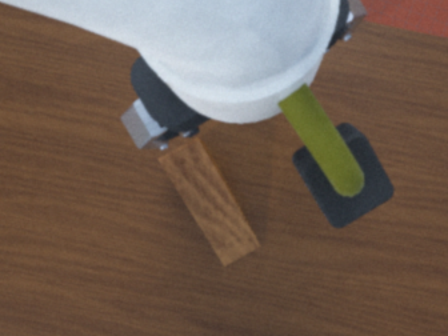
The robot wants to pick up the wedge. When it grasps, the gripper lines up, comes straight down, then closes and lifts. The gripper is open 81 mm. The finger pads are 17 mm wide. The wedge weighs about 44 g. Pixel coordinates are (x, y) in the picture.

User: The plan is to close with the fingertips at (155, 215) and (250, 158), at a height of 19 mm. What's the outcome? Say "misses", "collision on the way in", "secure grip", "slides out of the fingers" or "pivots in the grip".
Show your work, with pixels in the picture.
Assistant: Way in: clear.
The fingers overlap it by 19 mm from their tips.
Width at the pads: 31 mm
Once gripped, the pads press on it head-on.
Weight: about 44 g
Center of mass: (204, 188), 1 mm horizontally from the middle of where it's gripped
The pads can hold that.
Answer: secure grip
